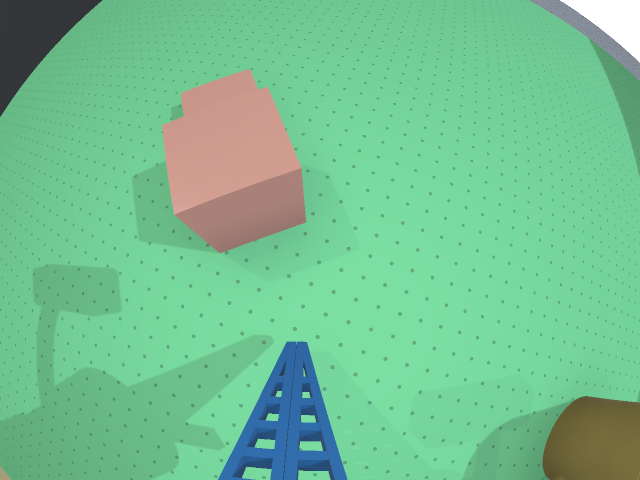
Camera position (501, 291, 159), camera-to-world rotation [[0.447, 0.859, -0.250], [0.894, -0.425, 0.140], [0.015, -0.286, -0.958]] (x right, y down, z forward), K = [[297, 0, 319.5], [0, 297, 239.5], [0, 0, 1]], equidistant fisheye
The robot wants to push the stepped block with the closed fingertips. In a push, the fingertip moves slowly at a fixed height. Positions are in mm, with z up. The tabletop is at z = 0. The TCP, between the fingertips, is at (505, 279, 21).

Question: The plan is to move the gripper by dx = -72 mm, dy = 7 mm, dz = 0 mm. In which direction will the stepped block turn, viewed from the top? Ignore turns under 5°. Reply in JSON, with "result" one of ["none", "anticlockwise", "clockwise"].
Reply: {"result": "none"}
